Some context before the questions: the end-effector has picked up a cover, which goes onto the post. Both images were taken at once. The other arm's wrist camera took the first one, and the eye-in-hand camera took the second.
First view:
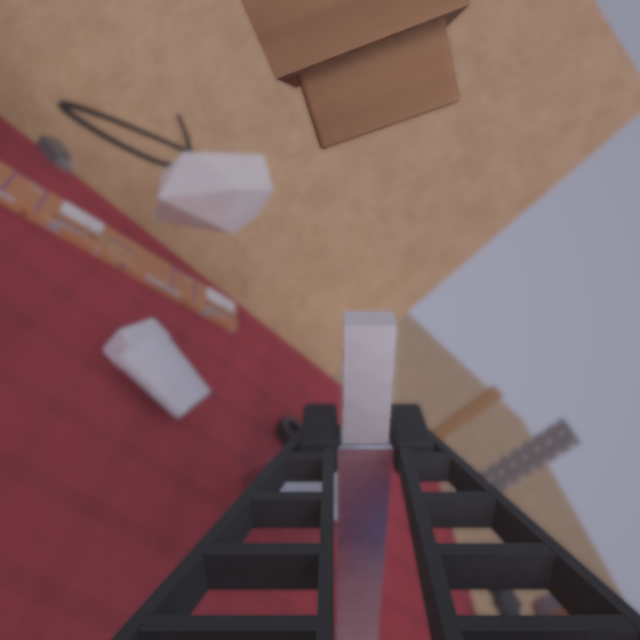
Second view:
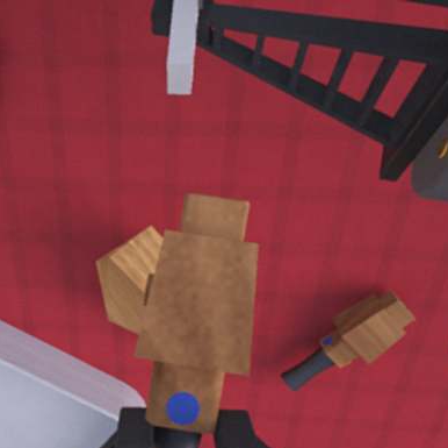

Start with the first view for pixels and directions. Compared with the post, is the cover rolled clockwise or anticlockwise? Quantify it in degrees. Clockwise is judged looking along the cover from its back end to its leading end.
2° clockwise
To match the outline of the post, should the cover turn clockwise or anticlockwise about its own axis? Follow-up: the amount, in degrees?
2° anticlockwise
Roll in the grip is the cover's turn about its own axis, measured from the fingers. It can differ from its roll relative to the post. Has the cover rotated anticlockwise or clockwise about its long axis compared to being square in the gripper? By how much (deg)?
3° anticlockwise
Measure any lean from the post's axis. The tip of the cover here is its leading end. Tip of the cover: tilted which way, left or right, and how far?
19° to the right
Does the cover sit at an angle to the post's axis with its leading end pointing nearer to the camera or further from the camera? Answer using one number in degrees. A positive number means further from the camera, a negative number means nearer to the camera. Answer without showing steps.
-3
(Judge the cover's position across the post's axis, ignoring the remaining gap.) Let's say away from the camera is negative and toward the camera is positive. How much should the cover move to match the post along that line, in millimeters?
-10 mm
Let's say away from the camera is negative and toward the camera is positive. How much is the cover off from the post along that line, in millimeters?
+10 mm
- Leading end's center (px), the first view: [386, 125]
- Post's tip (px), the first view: [369, 318]
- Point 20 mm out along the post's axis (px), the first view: [374, 203]
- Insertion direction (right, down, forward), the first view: [0.00, 0.88, 0.48]
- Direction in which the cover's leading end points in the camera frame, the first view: [0.31, 0.87, 0.38]
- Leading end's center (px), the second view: [214, 205]
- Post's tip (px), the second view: [179, 79]
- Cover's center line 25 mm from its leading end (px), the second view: [195, 322]
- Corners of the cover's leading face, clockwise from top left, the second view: [185, 191], [250, 201], [239, 217], [184, 209]
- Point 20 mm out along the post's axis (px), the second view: [172, 154]
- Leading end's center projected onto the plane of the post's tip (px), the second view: [223, 80]
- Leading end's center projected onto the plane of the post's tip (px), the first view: [375, 348]
